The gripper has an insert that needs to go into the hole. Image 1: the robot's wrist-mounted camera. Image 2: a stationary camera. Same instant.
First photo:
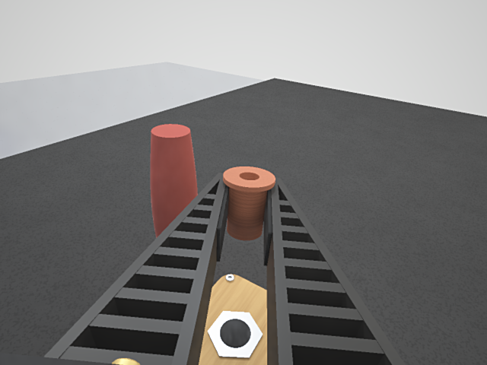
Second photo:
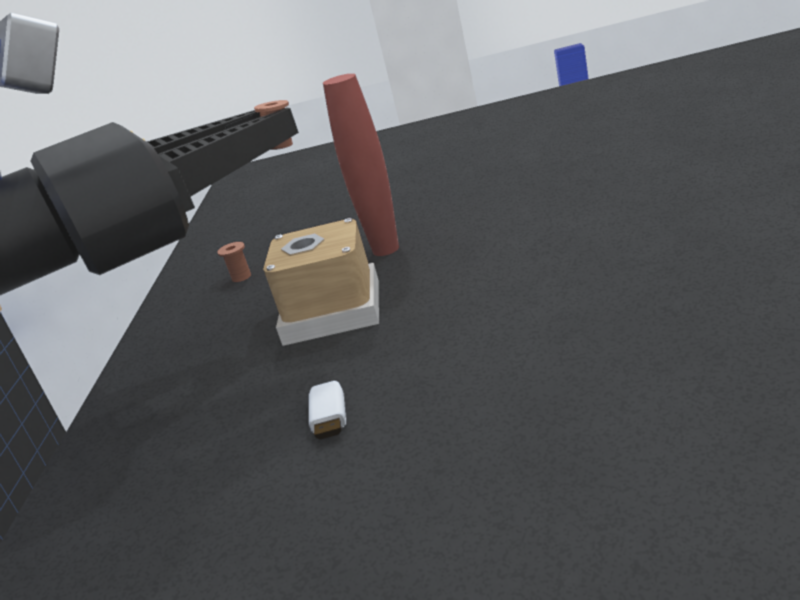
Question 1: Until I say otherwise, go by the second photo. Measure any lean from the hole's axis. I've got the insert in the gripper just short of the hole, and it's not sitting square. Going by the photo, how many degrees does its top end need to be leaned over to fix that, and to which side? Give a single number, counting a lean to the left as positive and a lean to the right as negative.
5°
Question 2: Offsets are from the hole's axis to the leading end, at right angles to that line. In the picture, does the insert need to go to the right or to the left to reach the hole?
It needs to go to the left.
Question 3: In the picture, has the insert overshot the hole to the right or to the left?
It has overshot to the right.
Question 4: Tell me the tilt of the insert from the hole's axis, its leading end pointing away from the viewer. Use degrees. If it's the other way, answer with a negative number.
-1
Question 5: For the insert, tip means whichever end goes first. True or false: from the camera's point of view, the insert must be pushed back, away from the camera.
False
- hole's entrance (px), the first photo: (235, 332)
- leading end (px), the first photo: (244, 230)
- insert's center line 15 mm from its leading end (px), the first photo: (247, 200)
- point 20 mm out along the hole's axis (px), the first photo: (237, 308)
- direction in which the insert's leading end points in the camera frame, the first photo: [-0.07, 0.91, 0.41]
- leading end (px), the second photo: (280, 146)
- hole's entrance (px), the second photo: (302, 243)
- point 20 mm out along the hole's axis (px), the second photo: (293, 216)
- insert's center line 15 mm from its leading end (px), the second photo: (275, 122)
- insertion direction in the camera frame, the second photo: [0.24, 0.86, 0.45]
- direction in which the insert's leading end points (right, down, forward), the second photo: [0.15, 0.89, 0.42]
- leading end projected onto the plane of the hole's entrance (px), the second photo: (310, 240)
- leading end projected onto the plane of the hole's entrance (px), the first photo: (236, 322)
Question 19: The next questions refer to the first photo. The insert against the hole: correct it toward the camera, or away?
toward the camera
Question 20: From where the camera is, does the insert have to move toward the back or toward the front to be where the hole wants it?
front
